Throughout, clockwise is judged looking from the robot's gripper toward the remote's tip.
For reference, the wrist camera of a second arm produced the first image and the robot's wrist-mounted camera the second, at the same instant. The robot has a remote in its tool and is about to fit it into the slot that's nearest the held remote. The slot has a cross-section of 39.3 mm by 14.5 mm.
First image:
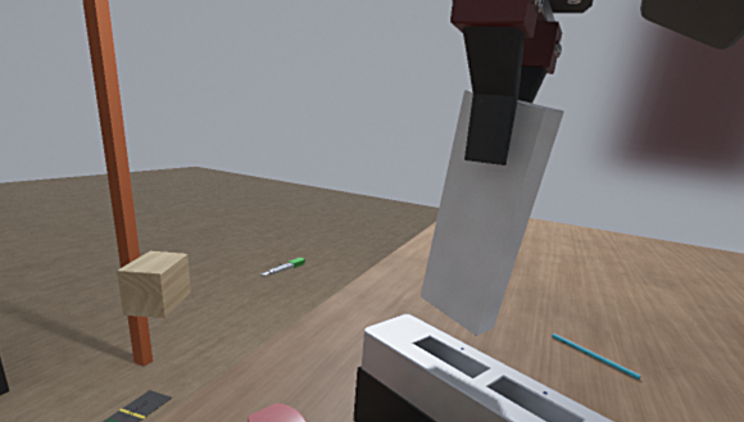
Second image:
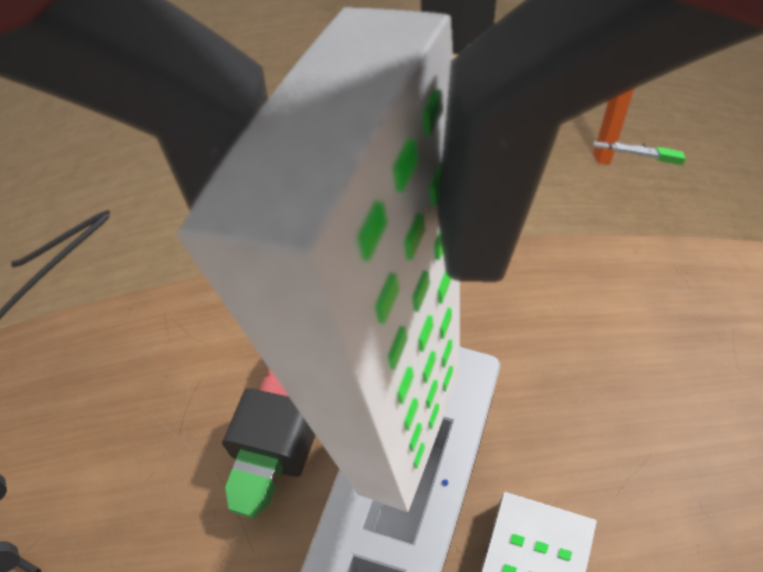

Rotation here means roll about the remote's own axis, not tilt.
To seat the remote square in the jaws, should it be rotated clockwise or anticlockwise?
anticlockwise
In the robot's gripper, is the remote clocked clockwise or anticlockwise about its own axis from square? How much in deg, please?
clockwise, 22°
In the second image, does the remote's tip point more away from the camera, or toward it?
away
